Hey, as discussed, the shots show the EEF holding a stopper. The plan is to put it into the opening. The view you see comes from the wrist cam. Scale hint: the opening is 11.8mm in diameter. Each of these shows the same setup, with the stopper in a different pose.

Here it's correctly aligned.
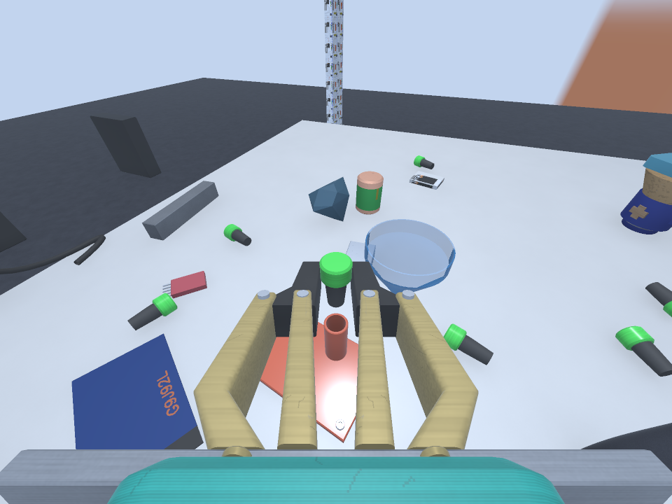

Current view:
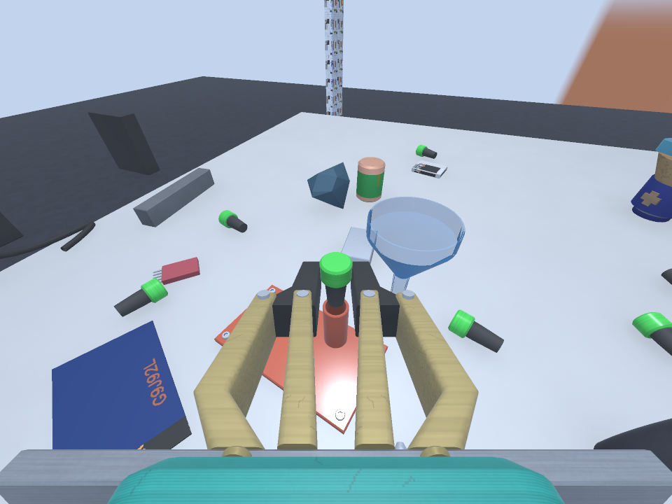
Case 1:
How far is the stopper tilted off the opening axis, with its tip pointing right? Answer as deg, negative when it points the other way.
0
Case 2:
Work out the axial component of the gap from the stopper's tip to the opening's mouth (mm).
4.8

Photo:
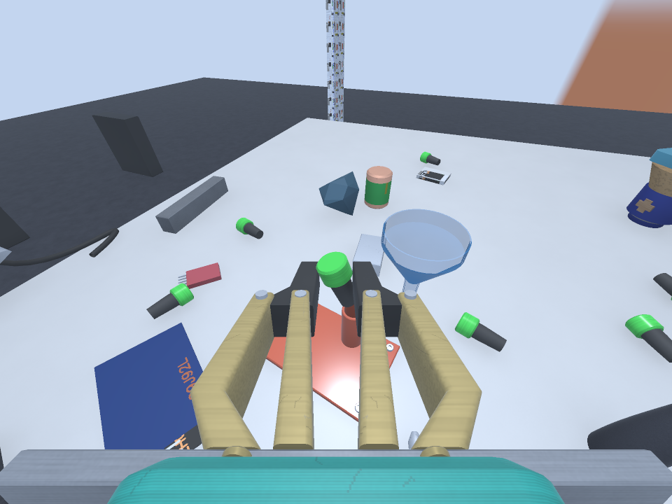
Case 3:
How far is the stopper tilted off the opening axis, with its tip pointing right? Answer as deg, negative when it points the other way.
19
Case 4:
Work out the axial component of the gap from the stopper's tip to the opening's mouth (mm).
19.7

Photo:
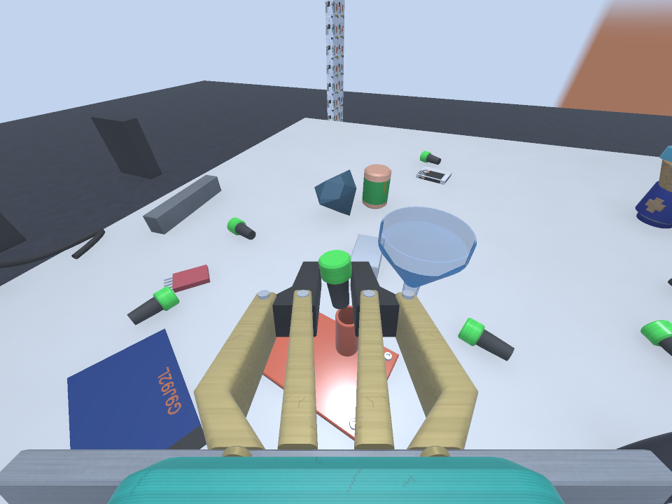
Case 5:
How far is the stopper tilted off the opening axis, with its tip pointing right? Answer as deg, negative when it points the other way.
7
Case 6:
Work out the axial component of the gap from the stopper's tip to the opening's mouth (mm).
11.4
